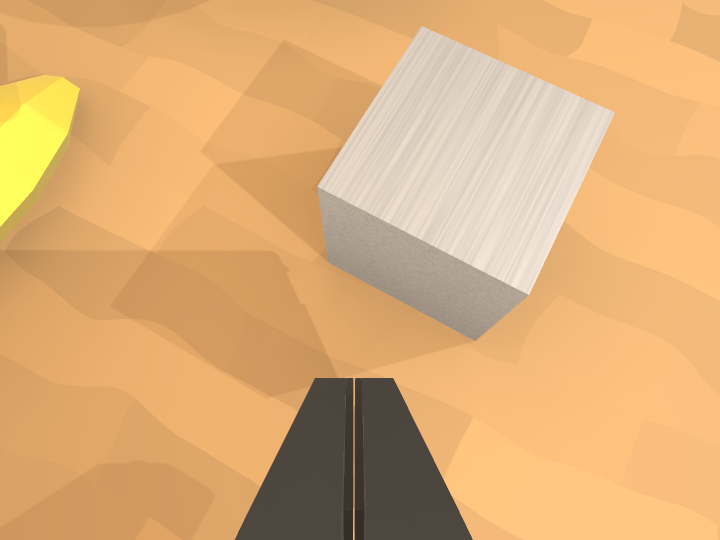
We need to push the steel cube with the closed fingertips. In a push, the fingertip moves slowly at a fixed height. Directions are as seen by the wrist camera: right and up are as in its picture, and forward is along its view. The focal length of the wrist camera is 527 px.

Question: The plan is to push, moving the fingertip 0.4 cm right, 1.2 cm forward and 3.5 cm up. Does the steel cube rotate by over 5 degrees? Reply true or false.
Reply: true

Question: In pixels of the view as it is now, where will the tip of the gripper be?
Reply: (373, 204)

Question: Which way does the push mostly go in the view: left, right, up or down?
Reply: up

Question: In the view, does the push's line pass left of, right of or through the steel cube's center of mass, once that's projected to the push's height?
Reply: Left of it
